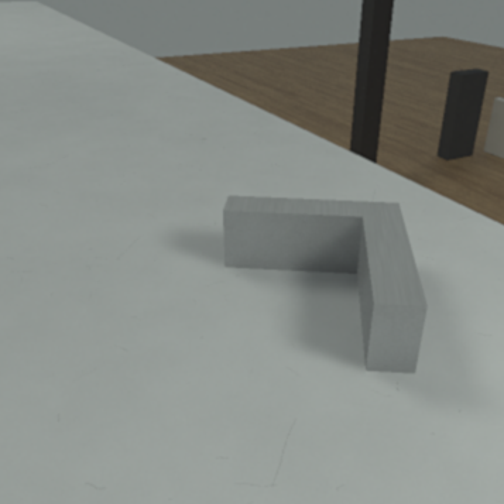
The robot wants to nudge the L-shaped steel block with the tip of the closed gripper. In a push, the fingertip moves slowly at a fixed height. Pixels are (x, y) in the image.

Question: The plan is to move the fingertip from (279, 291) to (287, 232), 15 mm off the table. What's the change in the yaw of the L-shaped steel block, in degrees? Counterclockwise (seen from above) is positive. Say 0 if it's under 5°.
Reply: -30
